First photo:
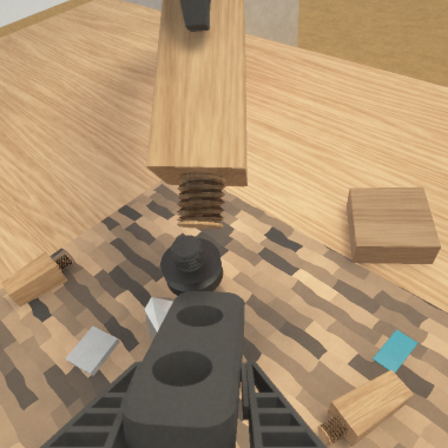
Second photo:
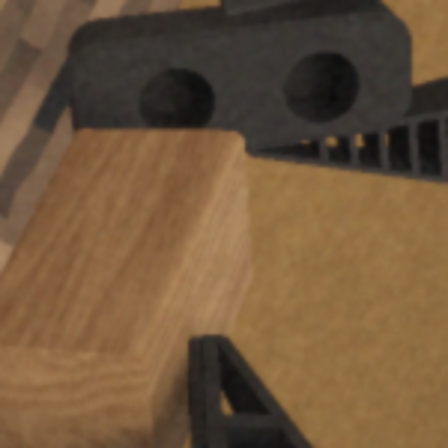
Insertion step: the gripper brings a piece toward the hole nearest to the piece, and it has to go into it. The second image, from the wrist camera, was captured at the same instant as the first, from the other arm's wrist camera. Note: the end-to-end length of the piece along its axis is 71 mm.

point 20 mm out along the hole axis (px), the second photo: (186,141)
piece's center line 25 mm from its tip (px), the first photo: (202,149)
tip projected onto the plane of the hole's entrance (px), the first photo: (201,313)
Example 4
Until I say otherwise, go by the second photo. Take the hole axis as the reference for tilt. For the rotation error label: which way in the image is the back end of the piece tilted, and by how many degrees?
Left, 17°
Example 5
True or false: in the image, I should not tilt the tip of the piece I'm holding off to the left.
False
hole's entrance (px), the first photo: (199,315)
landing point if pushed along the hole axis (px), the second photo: (168,103)
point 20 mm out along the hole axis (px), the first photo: (198,262)
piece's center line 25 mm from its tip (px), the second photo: (151,234)
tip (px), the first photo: (200,227)
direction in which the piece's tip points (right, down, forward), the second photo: [0.24, -0.40, 0.89]
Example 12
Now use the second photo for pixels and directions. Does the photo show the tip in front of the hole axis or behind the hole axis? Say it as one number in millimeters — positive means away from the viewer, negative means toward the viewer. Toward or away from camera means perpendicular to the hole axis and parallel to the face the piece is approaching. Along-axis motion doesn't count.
-0.7
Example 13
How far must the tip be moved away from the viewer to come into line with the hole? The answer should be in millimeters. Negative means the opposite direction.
0.7
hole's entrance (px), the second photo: (177,104)
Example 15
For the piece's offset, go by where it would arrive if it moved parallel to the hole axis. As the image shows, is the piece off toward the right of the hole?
No
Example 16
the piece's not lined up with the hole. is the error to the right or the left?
to the left
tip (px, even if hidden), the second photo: (182,166)
